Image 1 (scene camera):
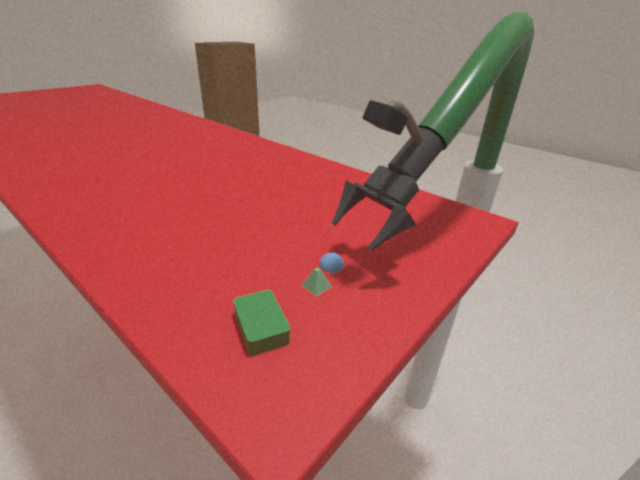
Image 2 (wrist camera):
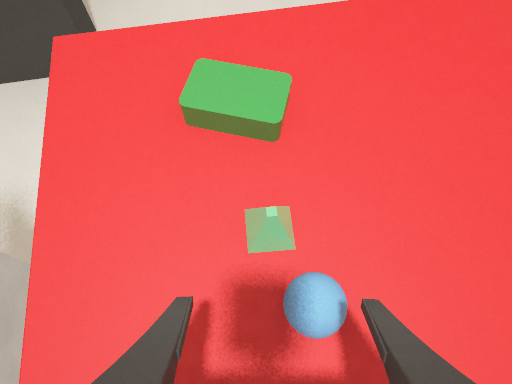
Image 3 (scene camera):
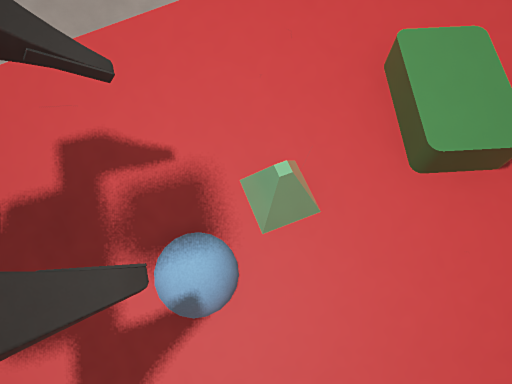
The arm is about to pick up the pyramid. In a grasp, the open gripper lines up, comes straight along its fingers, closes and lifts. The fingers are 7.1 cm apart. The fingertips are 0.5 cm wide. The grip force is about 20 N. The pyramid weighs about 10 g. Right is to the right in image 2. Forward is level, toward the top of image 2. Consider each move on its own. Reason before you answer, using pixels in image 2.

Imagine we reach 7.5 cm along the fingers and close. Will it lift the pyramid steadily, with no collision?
Open fingertips: (214, 217) and (327, 219)
Their height above the table: 1.6 cm
Way in: clear.
The fingers overlap it by 1.1 cm from their tips.
Width at the pads: 1.8 cm
Once gripped, the pads press on it about 25° from head-on.
Weight: about 10 g
Center of mass: (270, 223)
The pads can hold that.
Answer: Yes.

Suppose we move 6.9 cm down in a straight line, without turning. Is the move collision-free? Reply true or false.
Path of the gripper's tip: (277, 301) to (269, 319)
Height above the table: 6.4 cm to -0.5 cm
After 4.9 cm, a finger hits the dome at (335, 319).
Answer: false

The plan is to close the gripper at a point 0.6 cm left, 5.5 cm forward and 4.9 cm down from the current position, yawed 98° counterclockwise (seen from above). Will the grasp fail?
Open fingertips: (253, 172) and (268, 278)
Their height above the table: 1.5 cm
Way in: clear.
The fingers overlap it by 1.6 cm from their tips.
Width at the pads: 1.9 cm
Once gripped, the pads press on it about 25° from head-on.
Weight: about 10 g
Center of mass: (270, 223)
The pads can hold that.
Answer: No
